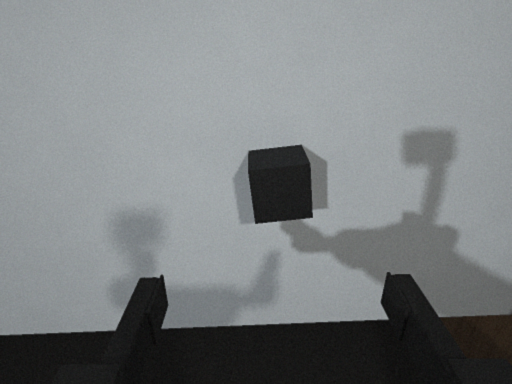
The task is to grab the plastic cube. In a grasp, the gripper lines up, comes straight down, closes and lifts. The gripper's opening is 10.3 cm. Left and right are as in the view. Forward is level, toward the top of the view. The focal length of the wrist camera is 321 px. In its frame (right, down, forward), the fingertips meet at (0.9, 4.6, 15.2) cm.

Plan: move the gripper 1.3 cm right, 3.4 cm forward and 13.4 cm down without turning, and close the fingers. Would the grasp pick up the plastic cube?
No.

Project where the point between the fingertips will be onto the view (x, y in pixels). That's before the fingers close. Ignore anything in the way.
(281, 138)
